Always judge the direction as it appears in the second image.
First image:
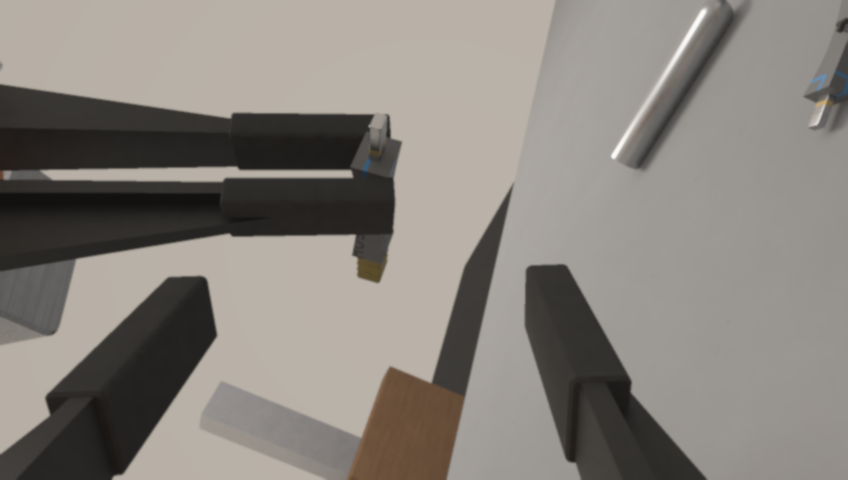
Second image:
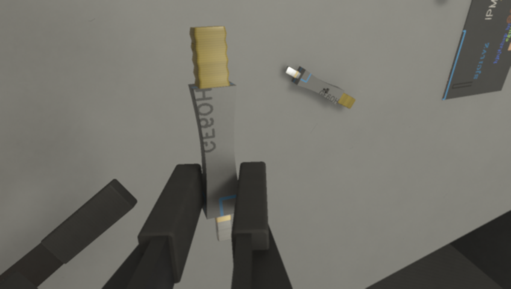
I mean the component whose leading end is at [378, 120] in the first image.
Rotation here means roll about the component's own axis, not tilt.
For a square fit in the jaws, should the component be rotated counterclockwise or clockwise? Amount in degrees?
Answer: 20 degrees clockwise
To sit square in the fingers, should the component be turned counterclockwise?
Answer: No
